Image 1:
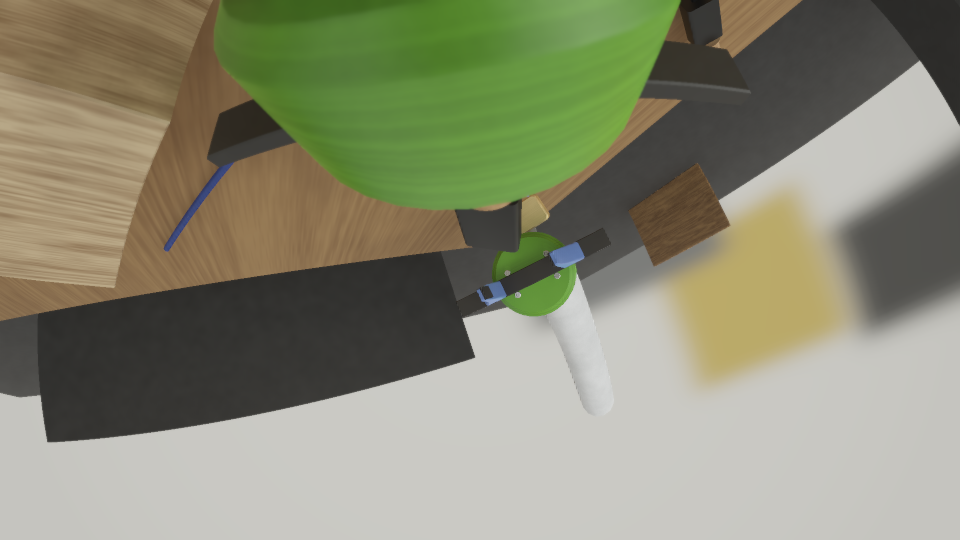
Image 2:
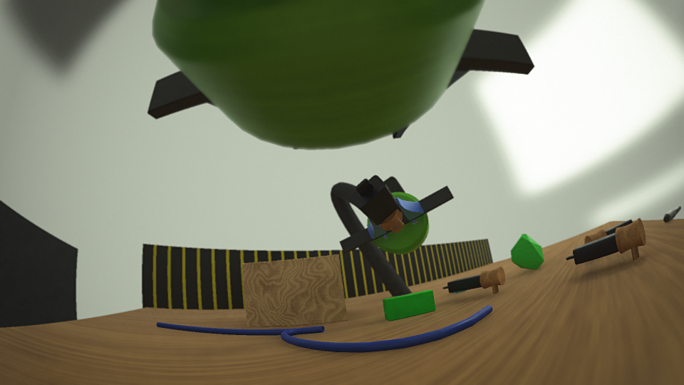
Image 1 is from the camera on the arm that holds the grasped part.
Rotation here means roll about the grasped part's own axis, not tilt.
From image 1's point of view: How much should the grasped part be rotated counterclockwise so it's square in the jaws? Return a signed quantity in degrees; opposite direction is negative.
15

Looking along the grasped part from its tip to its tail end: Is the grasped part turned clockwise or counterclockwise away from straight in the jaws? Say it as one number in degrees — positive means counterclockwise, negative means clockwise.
15

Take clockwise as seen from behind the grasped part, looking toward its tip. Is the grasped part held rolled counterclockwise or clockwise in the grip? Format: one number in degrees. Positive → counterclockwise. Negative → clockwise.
-15
